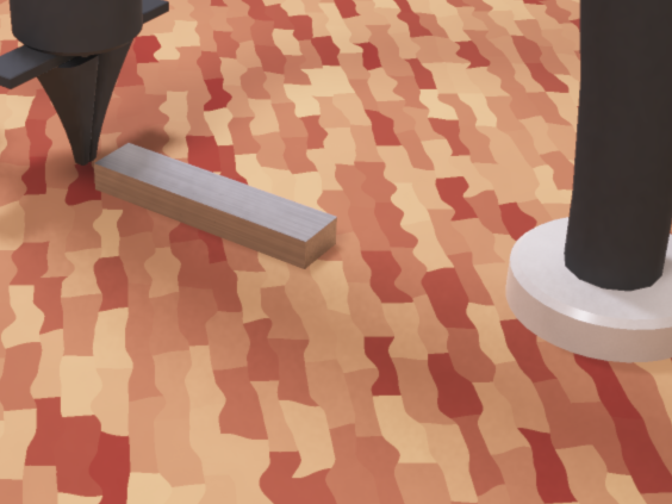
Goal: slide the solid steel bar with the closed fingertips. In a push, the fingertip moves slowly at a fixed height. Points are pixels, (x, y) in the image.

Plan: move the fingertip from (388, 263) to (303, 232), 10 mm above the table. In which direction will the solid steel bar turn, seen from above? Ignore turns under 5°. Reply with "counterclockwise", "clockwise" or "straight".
straight
